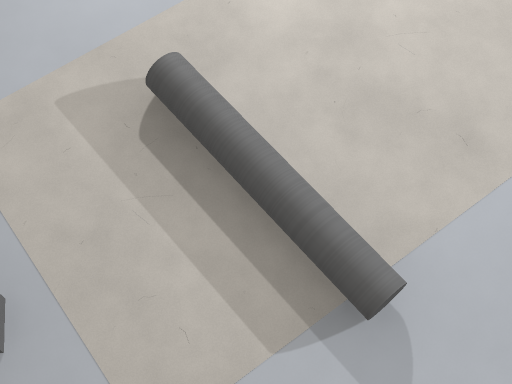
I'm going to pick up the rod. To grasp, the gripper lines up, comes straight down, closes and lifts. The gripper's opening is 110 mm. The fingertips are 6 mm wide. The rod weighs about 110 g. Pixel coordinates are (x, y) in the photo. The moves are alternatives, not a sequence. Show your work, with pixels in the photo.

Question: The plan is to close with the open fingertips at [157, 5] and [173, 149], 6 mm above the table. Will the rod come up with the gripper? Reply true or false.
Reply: Way in: clear.
The fingers overlap it by 23 mm from their tips.
They only catch its edge, so the first finger pushes it aside.
Answer: false

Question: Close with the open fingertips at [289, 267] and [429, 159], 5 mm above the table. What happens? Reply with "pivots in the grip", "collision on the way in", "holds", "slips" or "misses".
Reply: Way in: clear.
The fingers overlap it by 24 mm from their tips.
Width at the pads: 29 mm
Once gripped, the pads press on it about 5° from head-on.
Weight: about 110 g
Center of mass: [267, 177], 47 mm horizontally from the middle of where it's gripped
The pads can hold that.
Answer: holds

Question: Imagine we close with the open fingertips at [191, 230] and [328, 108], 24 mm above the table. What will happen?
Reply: Way in: clear.
The fingers overlap it by 5 mm from their tips.
They meet a corner or a slope.
That's too steep for friction to hold.
Answer: It slips out of the fingers as they lift.
